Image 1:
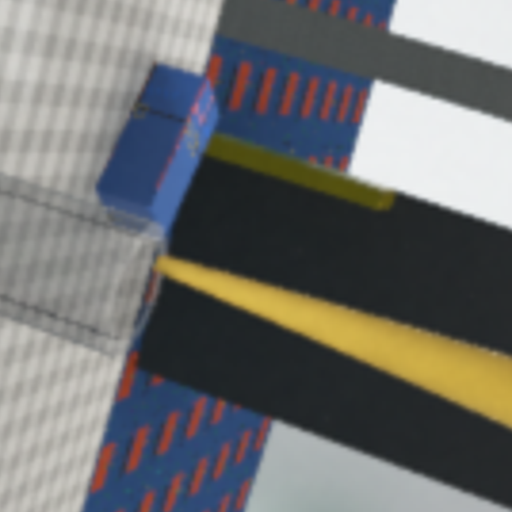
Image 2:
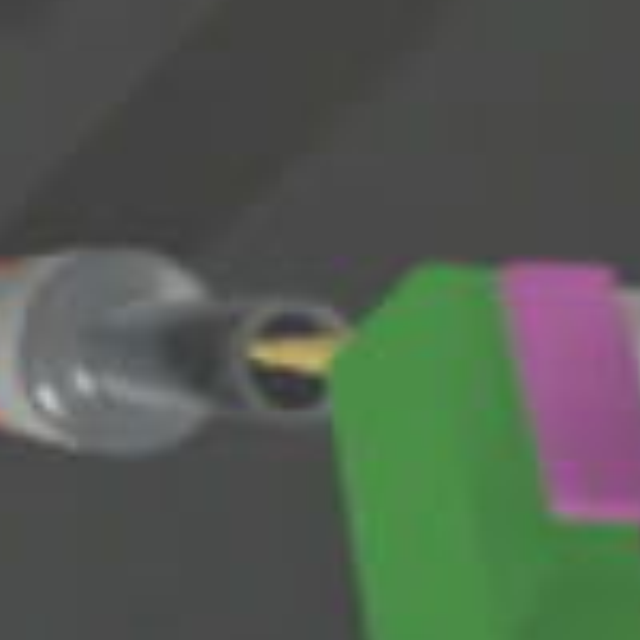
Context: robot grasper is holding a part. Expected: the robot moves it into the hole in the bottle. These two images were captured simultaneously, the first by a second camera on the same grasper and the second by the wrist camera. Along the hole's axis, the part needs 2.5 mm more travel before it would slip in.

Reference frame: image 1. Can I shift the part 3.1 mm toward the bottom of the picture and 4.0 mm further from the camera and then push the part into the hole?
Yes. It's already straight, so go ahead.
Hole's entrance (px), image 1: [136, 290]
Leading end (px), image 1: [158, 262]
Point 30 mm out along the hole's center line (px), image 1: [438, 399]
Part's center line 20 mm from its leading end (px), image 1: [365, 337]
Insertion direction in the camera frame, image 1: [-0.86, -0.34, 0.38]
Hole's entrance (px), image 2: [295, 361]
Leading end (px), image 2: [257, 351]
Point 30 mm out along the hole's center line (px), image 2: [447, 370]
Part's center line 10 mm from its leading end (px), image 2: [300, 353]
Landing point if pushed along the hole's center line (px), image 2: [247, 350]
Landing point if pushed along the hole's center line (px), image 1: [133, 254]
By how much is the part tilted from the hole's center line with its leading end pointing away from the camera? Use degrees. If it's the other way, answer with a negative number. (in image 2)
-1
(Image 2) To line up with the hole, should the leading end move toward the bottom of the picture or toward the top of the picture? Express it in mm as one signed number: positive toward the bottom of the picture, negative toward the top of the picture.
0.8
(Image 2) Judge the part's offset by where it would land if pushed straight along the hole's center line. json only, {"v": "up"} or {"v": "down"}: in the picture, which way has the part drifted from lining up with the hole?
{"v": "up"}
